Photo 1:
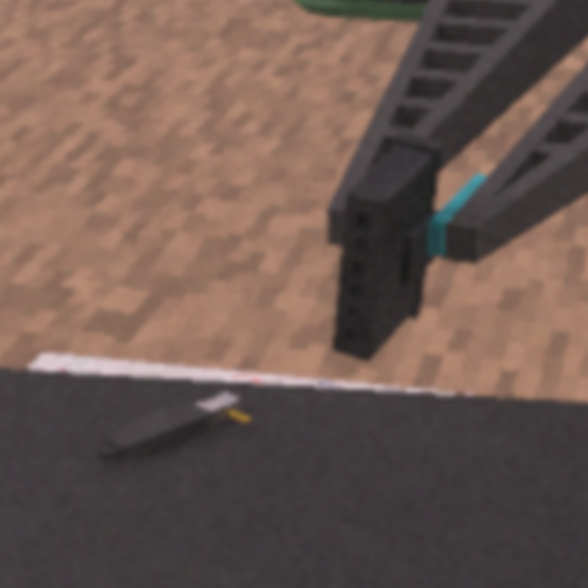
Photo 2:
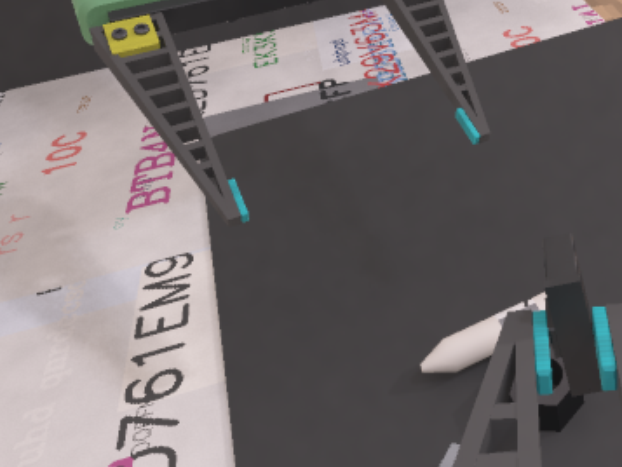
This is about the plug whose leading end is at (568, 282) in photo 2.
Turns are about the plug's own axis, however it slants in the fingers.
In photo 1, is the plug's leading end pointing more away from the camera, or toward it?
toward
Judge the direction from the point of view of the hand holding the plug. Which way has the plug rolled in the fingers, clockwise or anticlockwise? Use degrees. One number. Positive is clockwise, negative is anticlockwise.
-8
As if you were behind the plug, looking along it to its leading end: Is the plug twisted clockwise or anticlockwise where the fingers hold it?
anticlockwise
